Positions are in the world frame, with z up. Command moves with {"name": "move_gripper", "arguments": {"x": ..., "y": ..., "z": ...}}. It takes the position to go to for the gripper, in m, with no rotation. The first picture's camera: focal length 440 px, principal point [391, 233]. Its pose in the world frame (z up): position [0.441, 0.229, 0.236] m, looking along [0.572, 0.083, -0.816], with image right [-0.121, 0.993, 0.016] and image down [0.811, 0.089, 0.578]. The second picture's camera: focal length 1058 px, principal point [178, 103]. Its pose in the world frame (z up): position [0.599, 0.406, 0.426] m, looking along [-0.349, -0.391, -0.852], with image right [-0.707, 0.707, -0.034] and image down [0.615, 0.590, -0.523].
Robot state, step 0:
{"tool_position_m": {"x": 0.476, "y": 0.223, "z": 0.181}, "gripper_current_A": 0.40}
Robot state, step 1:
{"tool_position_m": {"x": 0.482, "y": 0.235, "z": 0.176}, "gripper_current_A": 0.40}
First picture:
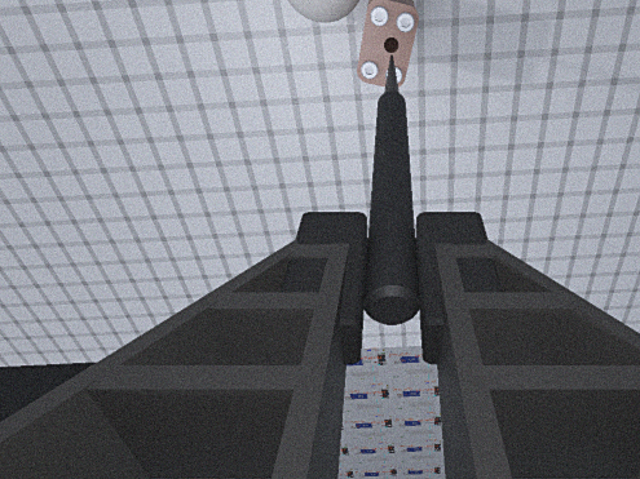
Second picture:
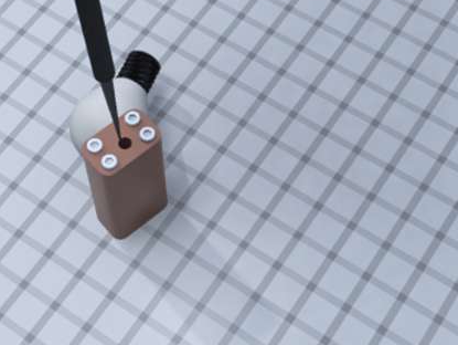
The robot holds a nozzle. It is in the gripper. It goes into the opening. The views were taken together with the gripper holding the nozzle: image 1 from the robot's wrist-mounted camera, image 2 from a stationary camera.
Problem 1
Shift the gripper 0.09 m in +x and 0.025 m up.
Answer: {"name": "move_gripper", "arguments": {"x": 0.572, "y": 0.235, "z": 0.201}}
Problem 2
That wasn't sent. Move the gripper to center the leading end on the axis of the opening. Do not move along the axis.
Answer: {"name": "move_gripper", "arguments": {"x": 0.480, "y": 0.235, "z": 0.176}}
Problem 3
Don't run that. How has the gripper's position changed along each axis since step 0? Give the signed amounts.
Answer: {"x": 0.006, "y": 0.012, "z": -0.005}
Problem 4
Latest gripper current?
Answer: 0.40 A
